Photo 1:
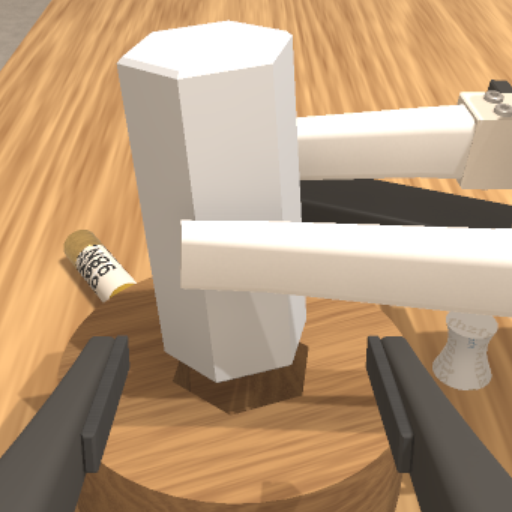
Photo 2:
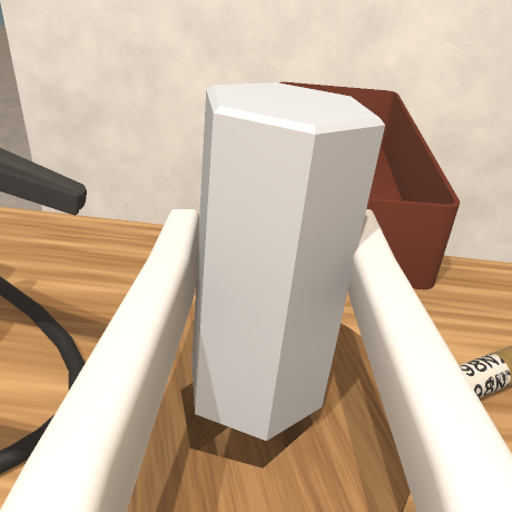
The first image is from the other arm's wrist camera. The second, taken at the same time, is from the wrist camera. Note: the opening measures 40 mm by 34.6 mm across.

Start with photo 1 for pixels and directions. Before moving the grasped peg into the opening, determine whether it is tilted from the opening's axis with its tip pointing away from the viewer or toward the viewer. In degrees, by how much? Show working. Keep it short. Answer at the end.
Tip at (237, 338)
50 mm back along its center line: (219, 170)
If it were straight, that would be at (237, 173)
The difference has a component of 3.7 px away from the viewer
At about 1.95 px/mm, that's 3.7 / 1.95 = 1.9 mm
Its rear end leans asin(1.9 / 50) = 2° that way, so its tip points toward the viewer
So: 2° toward
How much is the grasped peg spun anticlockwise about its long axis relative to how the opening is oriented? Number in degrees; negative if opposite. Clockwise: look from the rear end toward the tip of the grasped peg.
-6
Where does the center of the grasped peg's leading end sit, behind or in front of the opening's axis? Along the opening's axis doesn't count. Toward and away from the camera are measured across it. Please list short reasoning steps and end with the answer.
Photo 1: tip at (237, 338), opening at (242, 363)
Photo 2: tip at (254, 386), opening at (245, 406)
Let g be the gap along the axis, d the offset away from photo 1's camera, and s the offset to the right in photo 1
s ≈ -1.4 mm
In photo 1 it looks 6.7 mm out along the axis: 0.75 g + 0.66 d = 6.7
In photo 2 it looks 2.2 mm across the axis (right is positive): 1.0 d - 0.09 s = 2.2
Solving: g = 7.1 mm, d = 2.1 mm
So: Behind
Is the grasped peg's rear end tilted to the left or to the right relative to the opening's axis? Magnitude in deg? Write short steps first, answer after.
Tip at (237, 338)
50 mm back along its center line: (219, 170)
If it were straight, that would be at (237, 173)
The difference has a component of 17.8 px to the left
At about 4.23 px/mm, that's 17.8 / 4.23 = 4.2 mm
Its rear end leans asin(4.2 / 50) = 5° that way, so its tip points to the right
So: 5° left
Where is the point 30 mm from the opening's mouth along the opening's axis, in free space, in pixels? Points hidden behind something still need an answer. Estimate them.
(242, 273)
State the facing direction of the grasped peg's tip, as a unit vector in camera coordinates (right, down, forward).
[0.08, 0.85, 0.51]
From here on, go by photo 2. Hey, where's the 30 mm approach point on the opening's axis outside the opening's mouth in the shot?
(250, 329)
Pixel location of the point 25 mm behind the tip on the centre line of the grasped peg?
(263, 315)
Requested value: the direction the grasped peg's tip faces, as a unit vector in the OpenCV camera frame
[-0.12, 0.87, 0.47]
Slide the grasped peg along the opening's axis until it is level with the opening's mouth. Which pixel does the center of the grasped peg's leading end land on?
(252, 403)
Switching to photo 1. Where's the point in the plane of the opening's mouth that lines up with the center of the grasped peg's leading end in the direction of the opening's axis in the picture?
(237, 358)
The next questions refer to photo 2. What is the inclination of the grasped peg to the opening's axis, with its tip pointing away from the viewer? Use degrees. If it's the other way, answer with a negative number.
-5
